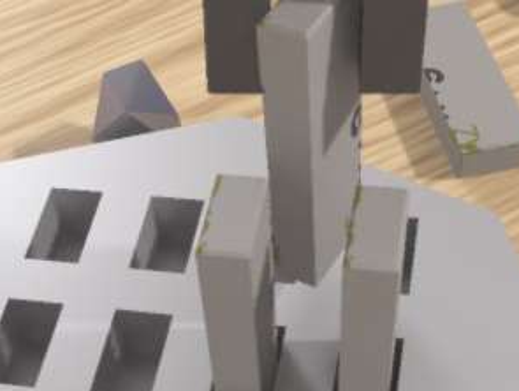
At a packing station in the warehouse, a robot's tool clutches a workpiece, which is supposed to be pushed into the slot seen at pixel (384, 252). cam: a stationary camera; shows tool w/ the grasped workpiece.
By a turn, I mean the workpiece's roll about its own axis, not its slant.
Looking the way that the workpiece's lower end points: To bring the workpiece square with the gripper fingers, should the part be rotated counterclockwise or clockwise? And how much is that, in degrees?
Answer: counterclockwise, 27°
